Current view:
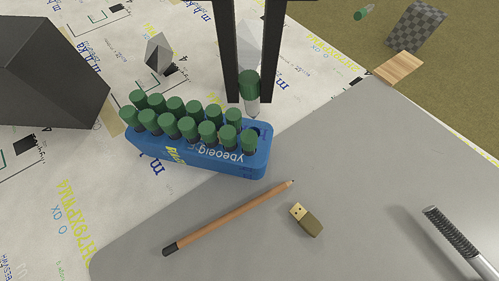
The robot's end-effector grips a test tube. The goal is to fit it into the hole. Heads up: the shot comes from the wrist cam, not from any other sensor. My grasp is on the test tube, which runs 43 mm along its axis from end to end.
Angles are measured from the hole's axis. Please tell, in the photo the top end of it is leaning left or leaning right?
left
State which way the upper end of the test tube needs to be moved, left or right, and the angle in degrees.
Right, 5 degrees
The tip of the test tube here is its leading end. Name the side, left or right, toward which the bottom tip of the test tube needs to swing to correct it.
left
